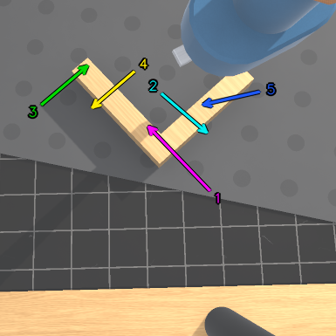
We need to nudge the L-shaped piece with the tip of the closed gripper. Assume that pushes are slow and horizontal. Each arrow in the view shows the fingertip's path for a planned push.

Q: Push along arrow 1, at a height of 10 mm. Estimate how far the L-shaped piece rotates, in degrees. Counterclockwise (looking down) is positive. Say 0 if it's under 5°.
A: -21
